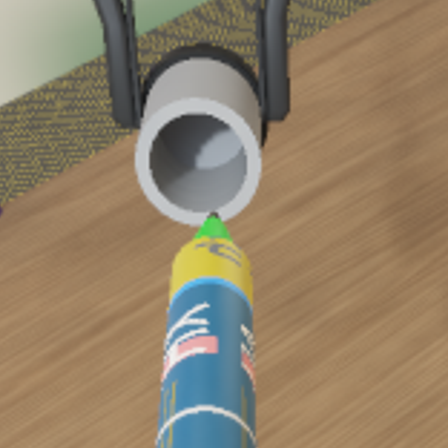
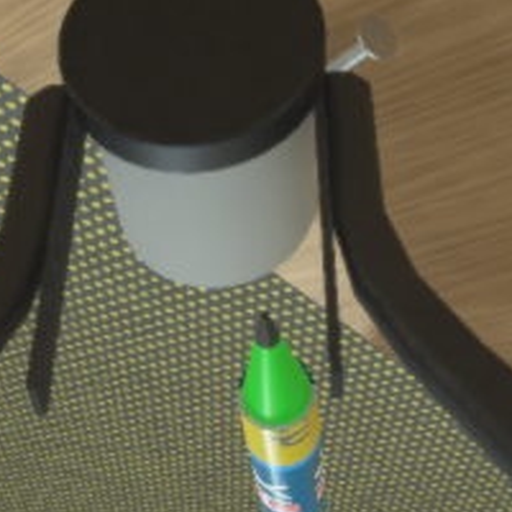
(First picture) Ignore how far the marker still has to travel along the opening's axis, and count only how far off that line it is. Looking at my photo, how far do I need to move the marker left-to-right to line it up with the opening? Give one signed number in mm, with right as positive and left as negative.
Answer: -3.5 mm

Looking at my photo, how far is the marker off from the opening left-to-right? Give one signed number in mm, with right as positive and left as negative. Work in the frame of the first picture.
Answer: +3.5 mm

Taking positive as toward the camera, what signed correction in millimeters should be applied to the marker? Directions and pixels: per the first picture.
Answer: -1.9 mm

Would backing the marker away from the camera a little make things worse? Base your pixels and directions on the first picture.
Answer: No
